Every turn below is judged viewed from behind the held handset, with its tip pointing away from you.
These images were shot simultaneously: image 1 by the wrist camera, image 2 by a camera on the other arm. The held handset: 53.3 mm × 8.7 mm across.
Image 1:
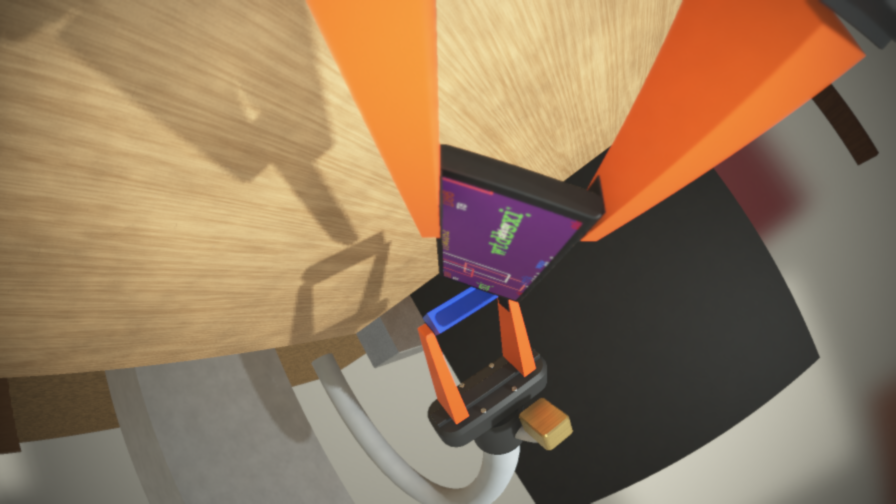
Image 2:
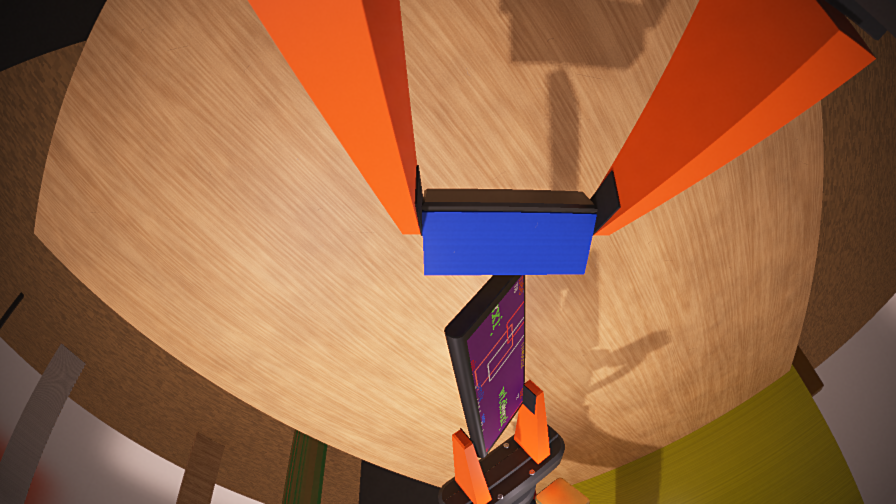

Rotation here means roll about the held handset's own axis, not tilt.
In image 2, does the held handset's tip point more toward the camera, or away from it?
Toward

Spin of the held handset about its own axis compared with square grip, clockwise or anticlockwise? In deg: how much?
Clockwise, 19°

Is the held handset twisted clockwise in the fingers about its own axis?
Yes
